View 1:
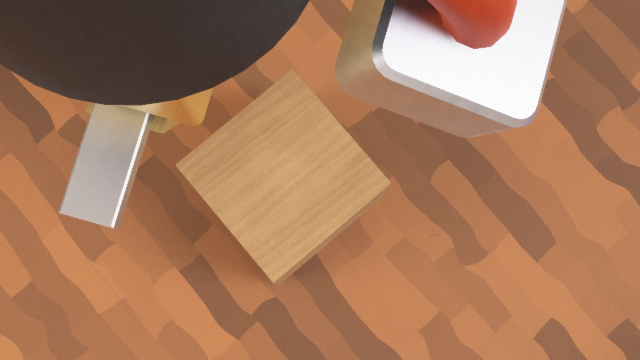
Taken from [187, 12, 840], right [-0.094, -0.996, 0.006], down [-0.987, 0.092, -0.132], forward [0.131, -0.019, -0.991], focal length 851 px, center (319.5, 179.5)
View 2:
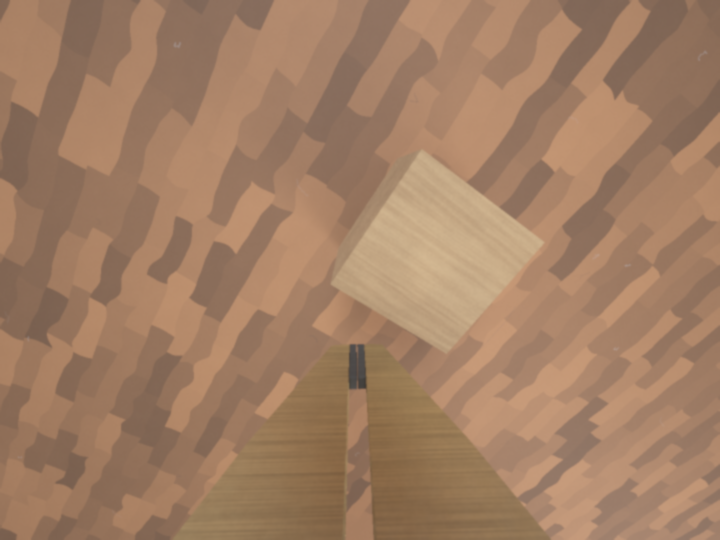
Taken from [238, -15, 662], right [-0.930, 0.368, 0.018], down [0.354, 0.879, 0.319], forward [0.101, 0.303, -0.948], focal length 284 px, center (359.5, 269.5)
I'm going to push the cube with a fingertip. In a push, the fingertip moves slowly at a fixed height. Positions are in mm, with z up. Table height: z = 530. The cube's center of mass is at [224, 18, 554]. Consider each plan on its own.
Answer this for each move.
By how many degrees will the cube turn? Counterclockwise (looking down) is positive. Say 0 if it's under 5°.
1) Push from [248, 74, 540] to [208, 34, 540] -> 35
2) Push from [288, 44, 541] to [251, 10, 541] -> -15
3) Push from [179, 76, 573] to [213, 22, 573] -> 9
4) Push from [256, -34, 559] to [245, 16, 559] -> 24
